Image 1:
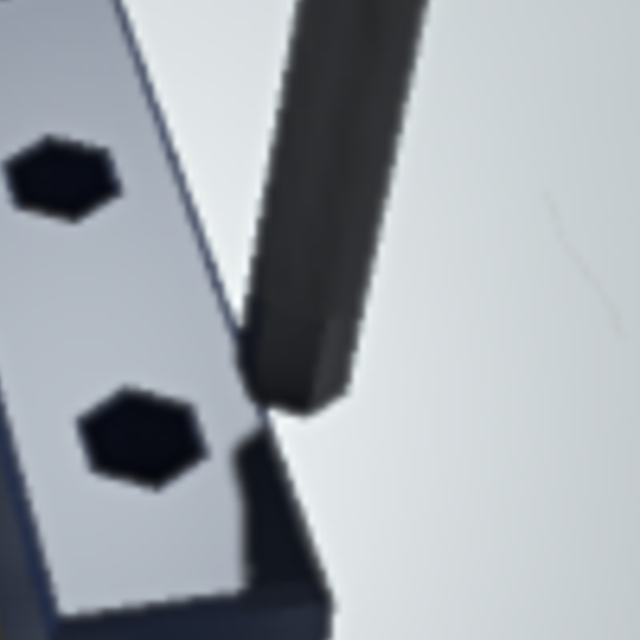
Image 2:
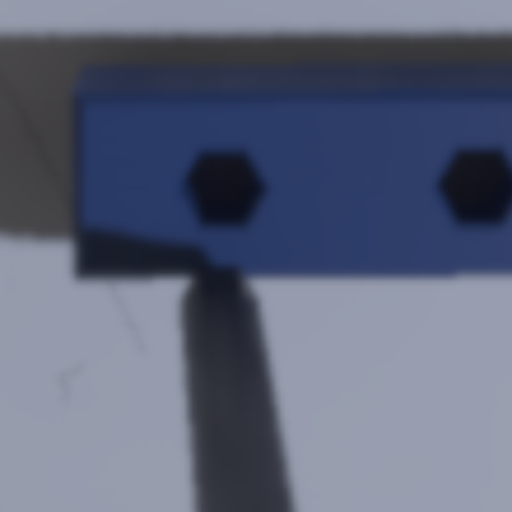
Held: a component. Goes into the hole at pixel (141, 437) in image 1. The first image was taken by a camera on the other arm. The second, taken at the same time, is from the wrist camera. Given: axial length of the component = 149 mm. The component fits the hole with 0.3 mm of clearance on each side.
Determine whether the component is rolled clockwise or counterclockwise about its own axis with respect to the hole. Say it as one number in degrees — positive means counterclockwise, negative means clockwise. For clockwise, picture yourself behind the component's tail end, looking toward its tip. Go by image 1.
1
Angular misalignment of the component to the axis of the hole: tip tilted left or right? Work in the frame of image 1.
left
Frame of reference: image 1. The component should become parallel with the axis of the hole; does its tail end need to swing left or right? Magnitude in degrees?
left, 4°
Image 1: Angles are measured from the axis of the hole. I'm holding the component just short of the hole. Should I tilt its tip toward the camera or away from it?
Away from the camera.
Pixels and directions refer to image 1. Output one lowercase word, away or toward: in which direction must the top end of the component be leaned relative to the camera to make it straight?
toward
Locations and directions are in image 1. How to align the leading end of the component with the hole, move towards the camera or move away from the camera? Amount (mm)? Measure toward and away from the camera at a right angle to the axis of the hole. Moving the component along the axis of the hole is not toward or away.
towards, 3 mm
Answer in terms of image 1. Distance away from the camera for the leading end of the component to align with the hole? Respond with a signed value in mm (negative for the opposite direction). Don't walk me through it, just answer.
-3
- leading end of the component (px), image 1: x=289, y=383
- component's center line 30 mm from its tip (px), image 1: x=353, y=47
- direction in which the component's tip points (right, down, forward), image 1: [-0.05, 0.82, 0.58]
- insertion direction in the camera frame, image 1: [0.03, 0.78, 0.62]
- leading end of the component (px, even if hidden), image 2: x=218, y=297
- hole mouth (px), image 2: x=221, y=189
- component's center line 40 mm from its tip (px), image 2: x=237, y=453
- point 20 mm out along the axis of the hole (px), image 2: x=220, y=233
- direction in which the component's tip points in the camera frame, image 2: [-0.08, -0.15, 0.99]
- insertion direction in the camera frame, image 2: [-0.04, -0.06, 1.00]
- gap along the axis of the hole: 4 mm
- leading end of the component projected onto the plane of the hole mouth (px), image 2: x=218, y=288
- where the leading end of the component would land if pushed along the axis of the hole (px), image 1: x=285, y=421
